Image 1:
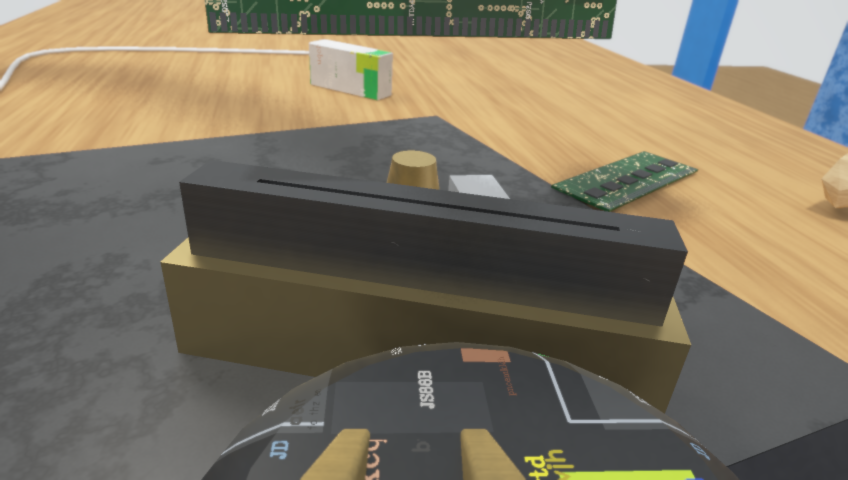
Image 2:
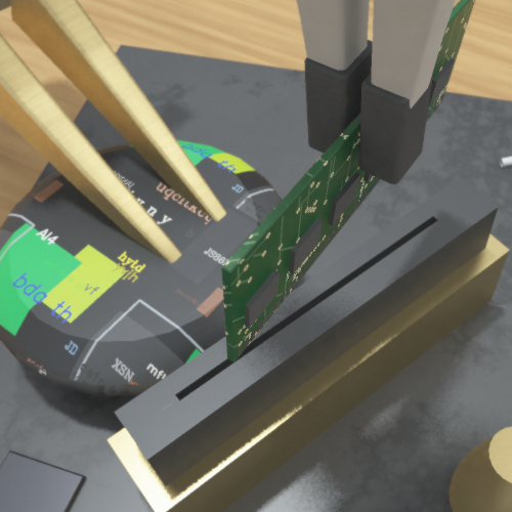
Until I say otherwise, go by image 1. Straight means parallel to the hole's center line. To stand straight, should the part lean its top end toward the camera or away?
toward

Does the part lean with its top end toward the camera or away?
away

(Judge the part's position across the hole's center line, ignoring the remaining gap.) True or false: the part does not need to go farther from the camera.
True

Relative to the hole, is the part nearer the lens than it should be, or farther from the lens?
Farther

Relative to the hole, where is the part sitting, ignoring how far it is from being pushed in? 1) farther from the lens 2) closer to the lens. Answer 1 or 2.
1

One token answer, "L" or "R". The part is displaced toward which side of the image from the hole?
L

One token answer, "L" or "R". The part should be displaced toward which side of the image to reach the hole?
R

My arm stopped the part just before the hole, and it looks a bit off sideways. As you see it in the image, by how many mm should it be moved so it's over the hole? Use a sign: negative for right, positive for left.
-5.1 mm

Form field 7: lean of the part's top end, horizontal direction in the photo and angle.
Left, 2°

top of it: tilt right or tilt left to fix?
right
